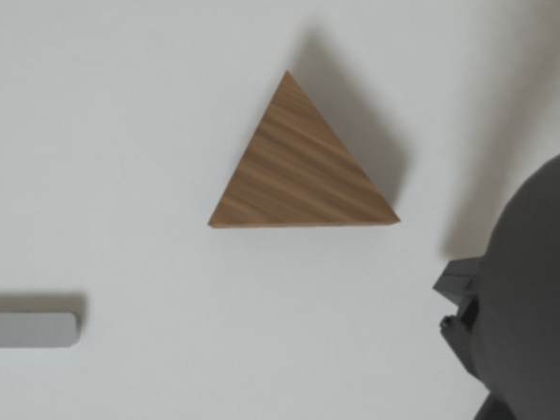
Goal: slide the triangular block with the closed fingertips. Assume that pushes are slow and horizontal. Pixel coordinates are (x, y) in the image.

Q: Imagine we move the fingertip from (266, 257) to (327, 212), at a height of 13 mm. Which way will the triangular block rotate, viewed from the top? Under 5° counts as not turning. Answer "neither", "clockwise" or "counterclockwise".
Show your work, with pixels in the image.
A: In the image, it goes mostly right.
The center of mass is at (296, 175).
The push's line passes below the center of mass.
Pushing right, below the center of mass, turns it counterclockwise.
Answer: counterclockwise
